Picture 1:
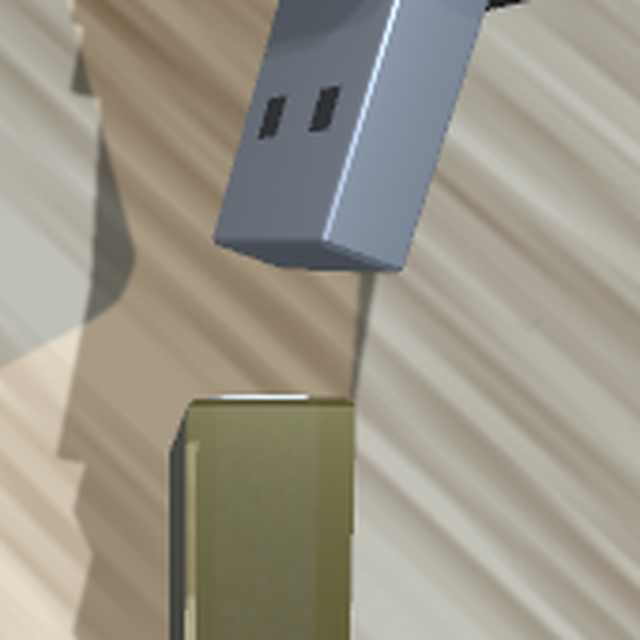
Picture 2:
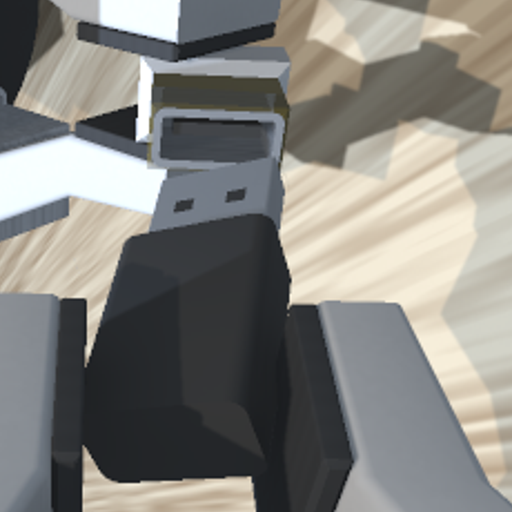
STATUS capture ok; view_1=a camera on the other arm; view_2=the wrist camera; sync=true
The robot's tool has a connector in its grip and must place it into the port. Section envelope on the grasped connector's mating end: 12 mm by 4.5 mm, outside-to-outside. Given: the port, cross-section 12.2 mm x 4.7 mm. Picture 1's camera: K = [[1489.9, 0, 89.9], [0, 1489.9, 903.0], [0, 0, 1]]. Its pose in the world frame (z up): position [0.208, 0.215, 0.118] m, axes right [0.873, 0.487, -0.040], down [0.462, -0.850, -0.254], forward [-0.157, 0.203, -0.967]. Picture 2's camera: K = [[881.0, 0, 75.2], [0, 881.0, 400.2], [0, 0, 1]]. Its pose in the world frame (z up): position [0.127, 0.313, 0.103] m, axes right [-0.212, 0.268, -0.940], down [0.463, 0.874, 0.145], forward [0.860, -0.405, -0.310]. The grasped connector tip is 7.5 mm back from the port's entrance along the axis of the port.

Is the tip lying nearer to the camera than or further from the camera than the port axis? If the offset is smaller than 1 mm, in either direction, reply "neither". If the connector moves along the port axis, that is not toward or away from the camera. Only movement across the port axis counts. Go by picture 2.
Further
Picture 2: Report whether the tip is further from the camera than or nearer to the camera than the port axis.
Further
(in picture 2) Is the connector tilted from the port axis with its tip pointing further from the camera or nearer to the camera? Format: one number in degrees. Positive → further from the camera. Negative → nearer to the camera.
-13
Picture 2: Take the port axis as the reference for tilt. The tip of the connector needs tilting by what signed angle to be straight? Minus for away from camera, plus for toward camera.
-13°
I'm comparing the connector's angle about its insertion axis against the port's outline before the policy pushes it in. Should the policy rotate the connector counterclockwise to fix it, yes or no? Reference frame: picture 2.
No.
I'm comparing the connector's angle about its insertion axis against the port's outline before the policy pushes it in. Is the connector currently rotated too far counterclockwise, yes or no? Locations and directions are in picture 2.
Yes.
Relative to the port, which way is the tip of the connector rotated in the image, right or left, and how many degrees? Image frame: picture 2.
Right, 12 degrees
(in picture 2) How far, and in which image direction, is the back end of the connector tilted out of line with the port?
12° to the left
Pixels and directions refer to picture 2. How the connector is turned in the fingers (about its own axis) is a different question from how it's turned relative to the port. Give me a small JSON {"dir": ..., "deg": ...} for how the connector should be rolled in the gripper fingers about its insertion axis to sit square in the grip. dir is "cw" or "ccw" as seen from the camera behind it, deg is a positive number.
{"dir": "cw", "deg": 23}
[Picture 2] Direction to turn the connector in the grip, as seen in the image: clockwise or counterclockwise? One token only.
clockwise
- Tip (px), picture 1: (300, 258)
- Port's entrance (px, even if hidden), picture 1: (253, 421)
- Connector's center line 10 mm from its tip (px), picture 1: (368, 29)
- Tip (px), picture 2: (223, 184)
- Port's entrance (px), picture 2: (216, 140)
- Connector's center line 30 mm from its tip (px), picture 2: (177, 402)
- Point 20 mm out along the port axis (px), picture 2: (227, 210)
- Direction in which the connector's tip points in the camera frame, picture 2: [0.23, -0.75, 0.62]
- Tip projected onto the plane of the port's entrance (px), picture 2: (219, 160)
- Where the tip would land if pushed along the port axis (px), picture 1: (297, 423)
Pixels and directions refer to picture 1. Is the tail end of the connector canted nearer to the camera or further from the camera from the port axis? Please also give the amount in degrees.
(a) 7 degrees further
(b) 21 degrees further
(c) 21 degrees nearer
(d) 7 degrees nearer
d
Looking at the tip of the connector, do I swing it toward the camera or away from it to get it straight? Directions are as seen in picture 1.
Toward
